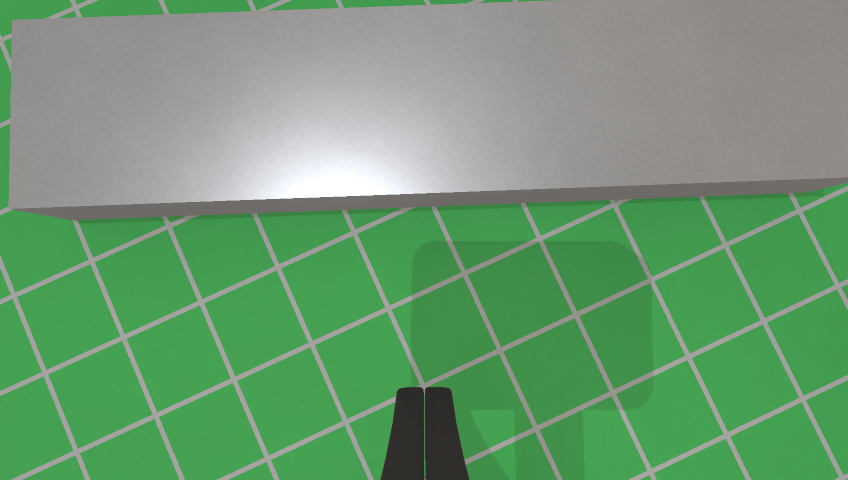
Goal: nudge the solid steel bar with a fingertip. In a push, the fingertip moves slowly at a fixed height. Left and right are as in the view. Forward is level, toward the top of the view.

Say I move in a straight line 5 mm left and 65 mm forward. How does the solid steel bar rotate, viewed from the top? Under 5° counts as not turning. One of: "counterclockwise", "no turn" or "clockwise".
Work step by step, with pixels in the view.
The push goes from (424, 396) to (398, 78).
In the view, it goes mostly up.
The center of mass is at (437, 112). Projected to the push's height, it's at (437, 107).
The push's line passes left of the center of mass.
Pushing up, left of the center of mass, turns it clockwise.
Answer: clockwise
